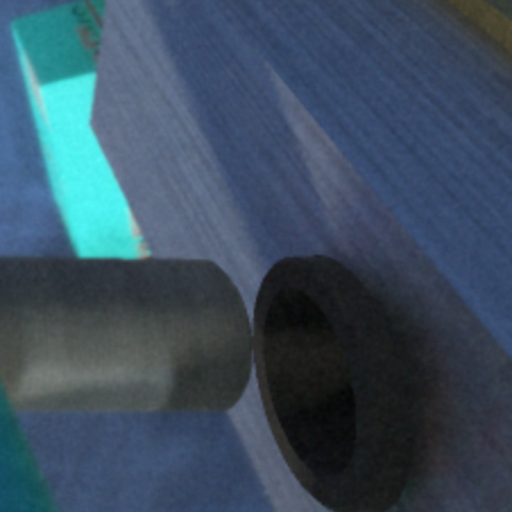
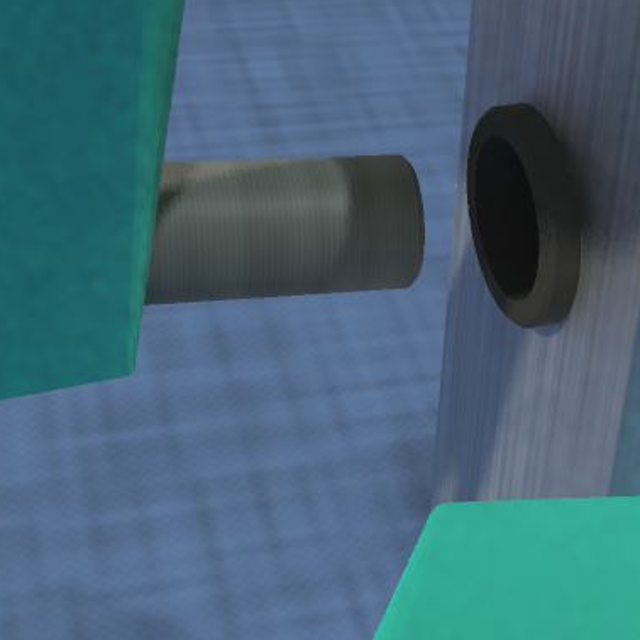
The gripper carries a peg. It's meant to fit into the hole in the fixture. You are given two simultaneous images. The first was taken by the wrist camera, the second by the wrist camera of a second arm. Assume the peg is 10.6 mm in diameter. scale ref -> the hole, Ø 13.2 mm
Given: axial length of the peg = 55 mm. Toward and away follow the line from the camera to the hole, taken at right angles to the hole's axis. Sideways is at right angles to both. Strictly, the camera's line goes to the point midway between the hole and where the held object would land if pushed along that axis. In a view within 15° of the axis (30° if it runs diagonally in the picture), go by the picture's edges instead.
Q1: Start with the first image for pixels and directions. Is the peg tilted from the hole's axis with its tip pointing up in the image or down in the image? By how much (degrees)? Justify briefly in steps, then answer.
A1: Tip at (217, 333)
10 mm back along its center line: (86, 332)
If it were straight, that would be at (82, 338)
The difference has a component of 5.7 px up in the image
At about 14.56 px/mm, that's 5.7 / 14.56 = 0.4 mm
Its back end leans asin(0.4 / 10) = 2° that way, so its tip points down in the image
Answer: down, 2°

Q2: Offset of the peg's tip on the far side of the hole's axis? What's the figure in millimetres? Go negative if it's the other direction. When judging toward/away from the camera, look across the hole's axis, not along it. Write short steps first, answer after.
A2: The first image: tip at (217, 333), hole at (305, 380)
The second image: tip at (409, 221), hole at (505, 218)
Let g be the gap along the axis, d the offset away from the first image's camera, and s the offset downward in the first image
s ≈ -3.4 mm
In the first image it looks 5.2 mm out along the axis: 0.9 g + 0.43 d + 0.01 s = 5.2
In the second image it looks -1.0 mm across the axis (down is positive): 0.98 d - 0.21 s = -1.0
Solving: g = 6.7 mm, d = -1.7 mm
Answer: -1.7

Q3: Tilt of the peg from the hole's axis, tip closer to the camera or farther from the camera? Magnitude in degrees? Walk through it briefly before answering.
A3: If it were straight, the peg would be seen about 68° from end-on
It's seen about 62° from end-on
Its back end leans 68 - 62 = 6° closer to the camera, so its tip points farther from the camera
Answer: farther, 6°

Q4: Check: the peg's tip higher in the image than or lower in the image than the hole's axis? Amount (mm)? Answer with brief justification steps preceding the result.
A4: Tip at (217, 333), hole at (305, 380)
Gap along the axis ≈ 6.6 mm
Pushed straight in, it lands at (306, 330)
Its miss has a component of 50.3 px up in the image
Scale that way ≈ 14.65 px/mm
Offset = 50.3 / 14.65 = 3.4 mm
Answer: higher, 3.4 mm
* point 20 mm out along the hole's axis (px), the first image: (37, 389)
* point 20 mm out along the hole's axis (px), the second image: (253, 256)
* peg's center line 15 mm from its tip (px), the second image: (215, 230)
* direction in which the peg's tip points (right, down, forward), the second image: [0.93, -0.07, 0.37]
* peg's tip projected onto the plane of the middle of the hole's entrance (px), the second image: (487, 209)

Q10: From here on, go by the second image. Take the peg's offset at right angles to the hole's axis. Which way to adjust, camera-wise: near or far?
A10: Near.

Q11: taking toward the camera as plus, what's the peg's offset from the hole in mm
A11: -3.7 mm
